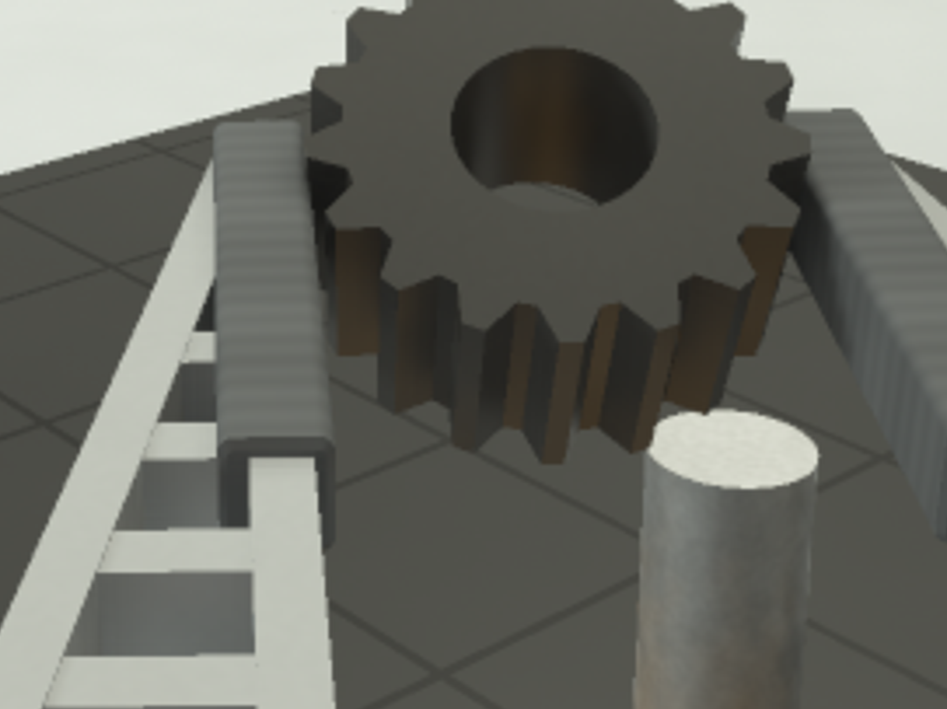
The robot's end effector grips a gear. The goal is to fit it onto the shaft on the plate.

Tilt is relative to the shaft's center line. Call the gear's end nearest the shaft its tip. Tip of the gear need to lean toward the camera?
Yes

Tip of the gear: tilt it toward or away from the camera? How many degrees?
Toward, 34.0°

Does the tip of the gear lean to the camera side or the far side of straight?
It leans to the far side, by 34.0°.

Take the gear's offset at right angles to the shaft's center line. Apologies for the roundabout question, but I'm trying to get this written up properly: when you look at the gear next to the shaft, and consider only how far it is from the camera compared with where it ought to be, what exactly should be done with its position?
Move it farther from the camera

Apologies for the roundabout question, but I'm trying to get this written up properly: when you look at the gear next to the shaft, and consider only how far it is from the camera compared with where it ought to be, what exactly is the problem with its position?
It's too close to the camera

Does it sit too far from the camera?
No.

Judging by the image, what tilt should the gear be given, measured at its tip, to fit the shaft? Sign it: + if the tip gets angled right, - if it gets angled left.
4.7°

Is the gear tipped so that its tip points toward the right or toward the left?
Its tip points toward the left.

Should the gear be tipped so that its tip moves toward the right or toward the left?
Its tip should move toward the right.

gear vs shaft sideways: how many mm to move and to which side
14.5 mm, right

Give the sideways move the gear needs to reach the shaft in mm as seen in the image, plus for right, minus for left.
+14.5 mm

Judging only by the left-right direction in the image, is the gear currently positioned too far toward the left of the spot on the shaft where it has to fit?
Yes
